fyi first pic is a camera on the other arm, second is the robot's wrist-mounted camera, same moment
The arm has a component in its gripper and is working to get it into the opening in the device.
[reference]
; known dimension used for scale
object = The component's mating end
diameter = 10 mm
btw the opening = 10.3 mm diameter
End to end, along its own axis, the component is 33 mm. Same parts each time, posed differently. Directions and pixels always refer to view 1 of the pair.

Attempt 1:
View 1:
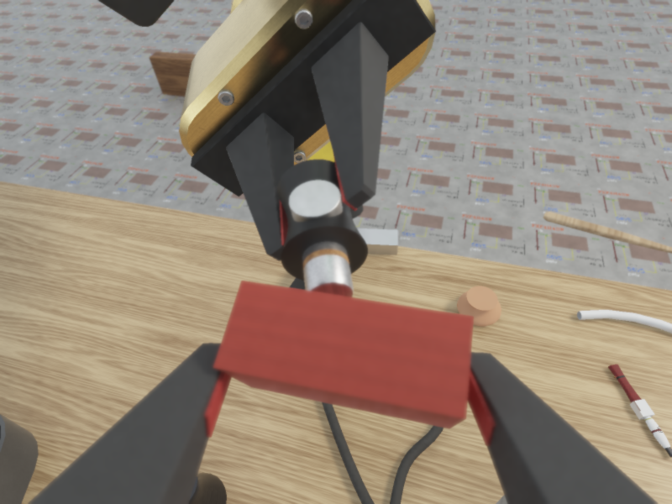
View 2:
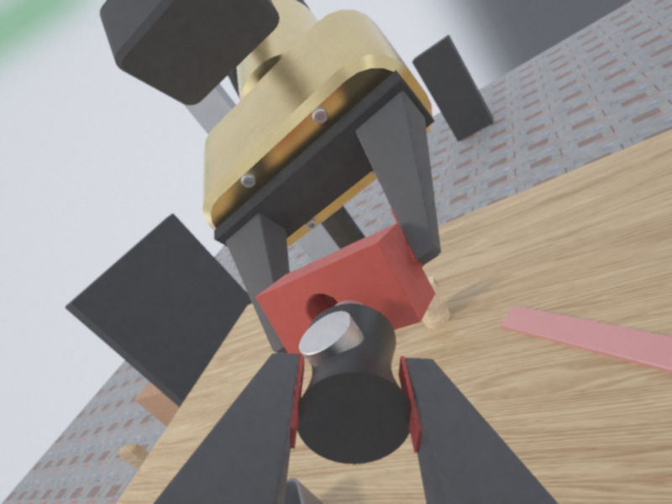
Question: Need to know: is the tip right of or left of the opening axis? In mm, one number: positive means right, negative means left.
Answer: -8

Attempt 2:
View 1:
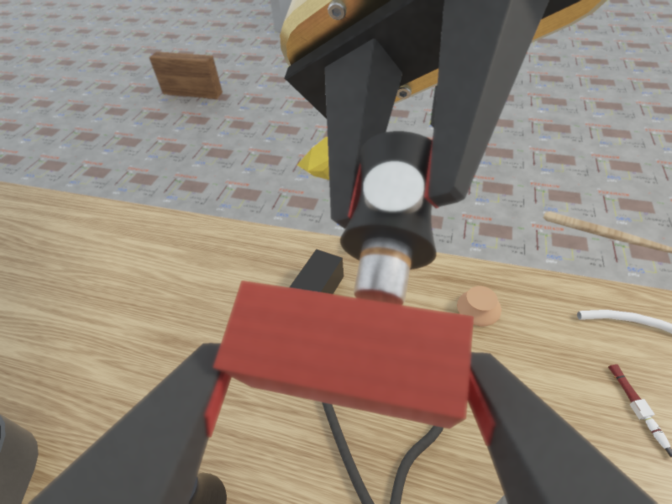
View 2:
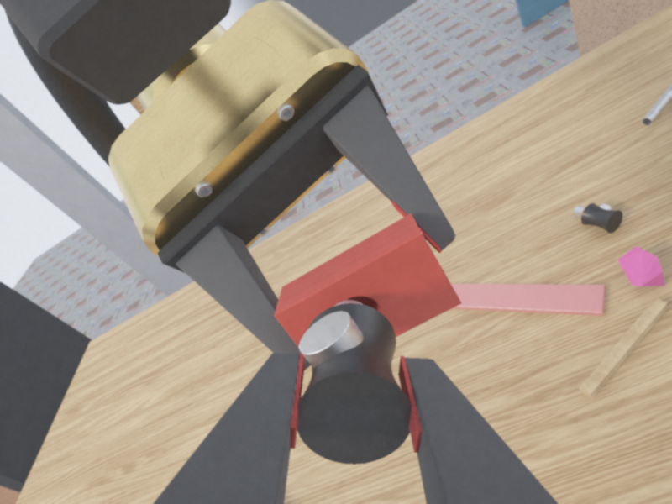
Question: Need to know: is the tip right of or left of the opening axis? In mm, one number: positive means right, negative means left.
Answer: 1

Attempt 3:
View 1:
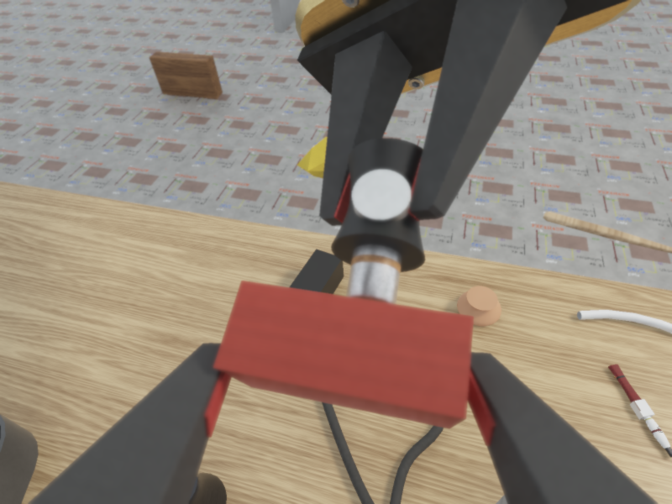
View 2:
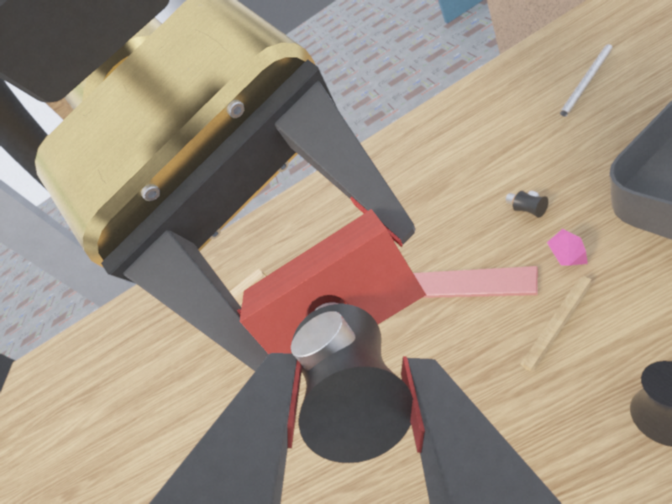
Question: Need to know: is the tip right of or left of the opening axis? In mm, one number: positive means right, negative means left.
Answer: 0
